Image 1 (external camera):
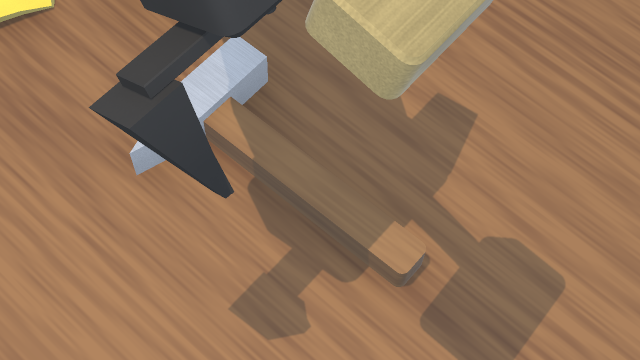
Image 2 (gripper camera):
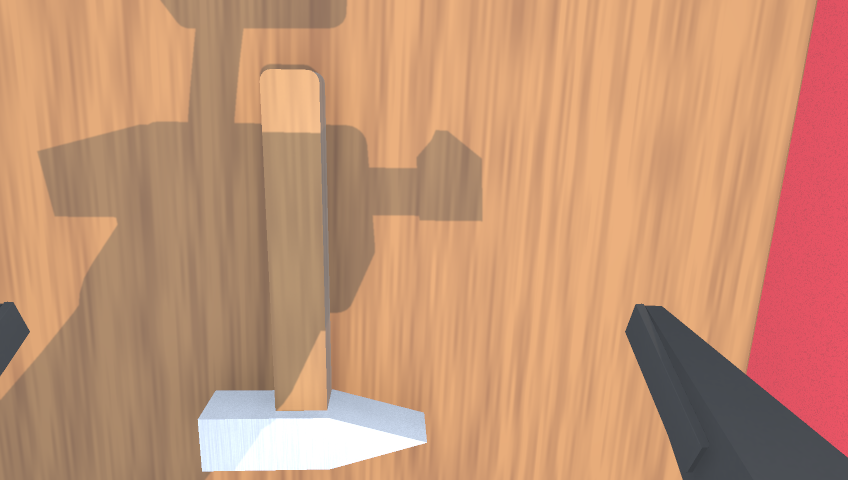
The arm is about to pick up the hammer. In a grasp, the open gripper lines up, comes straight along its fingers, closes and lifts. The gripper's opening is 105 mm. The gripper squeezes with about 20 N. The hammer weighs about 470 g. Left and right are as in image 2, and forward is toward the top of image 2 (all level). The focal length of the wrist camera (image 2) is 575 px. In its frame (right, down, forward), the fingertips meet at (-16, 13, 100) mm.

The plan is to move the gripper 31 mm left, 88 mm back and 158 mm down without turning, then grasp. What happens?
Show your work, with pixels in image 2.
Open fingertips: (196, 372) and (419, 371)
Their height above the table: 7 mm
Way in: clear.
The fingers overlap it by 15 mm from their tips.
Width at the pads: 55 mm
Once gripped, the pads press on it about 10° from head-on.
Weight: about 470 g
Center of mass: (297, 413)
The pads can hold that.
Answer: It's held firmly, and lifts cleanly.

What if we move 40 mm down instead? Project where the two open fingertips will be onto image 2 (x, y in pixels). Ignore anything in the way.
(128, 255) and (565, 258)

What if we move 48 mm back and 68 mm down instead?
(188, 382) and (530, 381)
